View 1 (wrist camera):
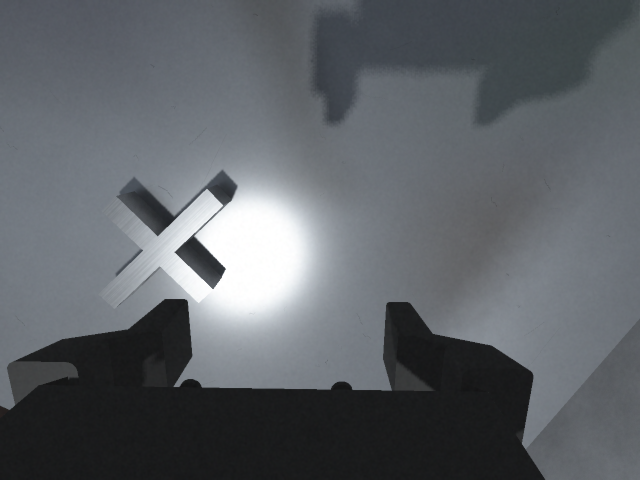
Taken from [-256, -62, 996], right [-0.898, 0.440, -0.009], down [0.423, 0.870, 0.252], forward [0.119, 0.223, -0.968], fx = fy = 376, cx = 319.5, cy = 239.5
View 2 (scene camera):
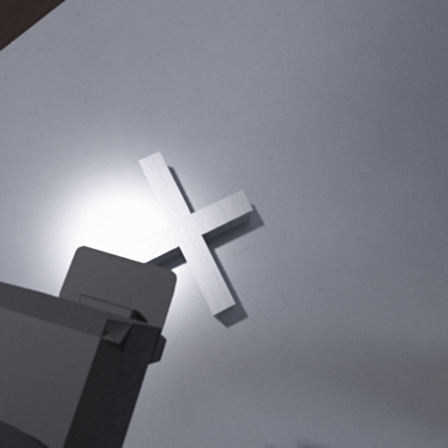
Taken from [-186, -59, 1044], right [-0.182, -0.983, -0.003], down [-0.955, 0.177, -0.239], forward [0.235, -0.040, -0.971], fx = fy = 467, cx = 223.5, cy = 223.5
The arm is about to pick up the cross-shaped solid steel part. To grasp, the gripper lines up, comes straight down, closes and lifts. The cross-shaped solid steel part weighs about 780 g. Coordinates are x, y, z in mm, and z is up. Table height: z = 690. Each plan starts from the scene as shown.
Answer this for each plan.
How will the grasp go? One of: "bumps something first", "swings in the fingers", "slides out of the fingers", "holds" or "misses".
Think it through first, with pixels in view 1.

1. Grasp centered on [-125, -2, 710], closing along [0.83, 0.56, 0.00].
Open fingertips: [192, 317] and [230, 247]
Their height above the table: 20 mm
Way in: clear.
The fingers overlap it by 8 mm from their tips.
Width at the pads: 19 mm
Once gripped, the pads press on it about 5° from head-on.
Weight: about 780 g
Center of mass: [166, 246], 45 mm horizontally from the middle of where it's gripped
That's more twist than the pads can resist.
Answer: swings in the fingers

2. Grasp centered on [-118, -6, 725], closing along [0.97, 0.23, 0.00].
Open fingertips: [163, 316] and [228, 263]
Their height above the table: 35 mm
Way in: clear.
Between the pads: nothing. They close 7 mm short of it.
Answer: misses
